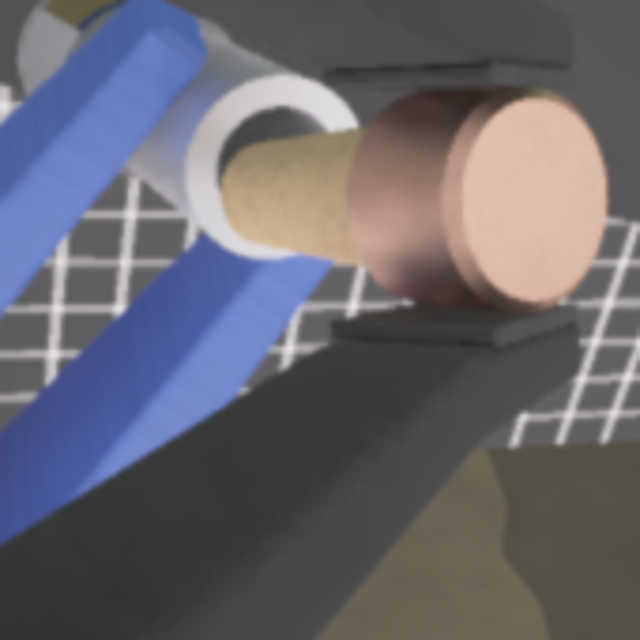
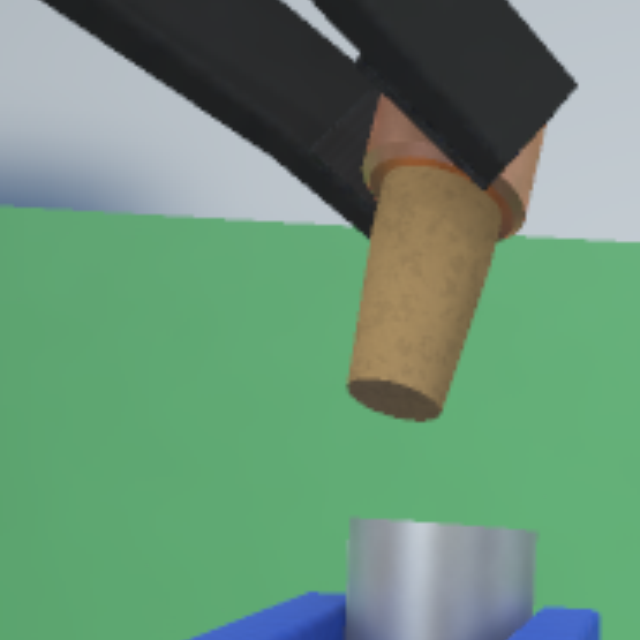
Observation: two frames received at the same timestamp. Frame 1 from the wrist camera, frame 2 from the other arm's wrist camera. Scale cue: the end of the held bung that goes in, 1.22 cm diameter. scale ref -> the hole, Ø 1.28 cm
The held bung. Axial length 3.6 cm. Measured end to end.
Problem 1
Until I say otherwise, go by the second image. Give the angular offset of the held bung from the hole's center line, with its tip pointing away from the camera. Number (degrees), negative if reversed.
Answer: -16
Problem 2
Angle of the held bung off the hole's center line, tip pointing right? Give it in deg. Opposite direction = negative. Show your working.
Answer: Tip at (394, 400)
20 mm back along its center line: (437, 226)
If it were straight, that would be at (403, 197)
The difference has a component of 35.0 px right
At about 10.3 px/mm, that's 35.0 / 10.3 = 3.4 mm
Its tail end leans asin(3.4 / 20) = 10° that way, so its tip points left
Answer: -10
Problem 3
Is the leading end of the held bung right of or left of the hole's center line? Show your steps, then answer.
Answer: Tip at (394, 400), hole at (445, 524)
Gap along the axis ≈ 12.1 mm
Pushed straight in, it lands at (389, 520)
Its miss has a component of 56.3 px left
Scale that way ≈ 10.14 px/mm
Offset = 56.3 / 10.14 = 5.6 mm
Answer: left
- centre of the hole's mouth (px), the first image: (278, 168)
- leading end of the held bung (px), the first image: (264, 193)
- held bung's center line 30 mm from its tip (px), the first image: (483, 198)
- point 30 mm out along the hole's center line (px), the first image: (402, 246)
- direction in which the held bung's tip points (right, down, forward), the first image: [-0.70, 0.01, 0.71]
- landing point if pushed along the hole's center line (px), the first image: (223, 165)
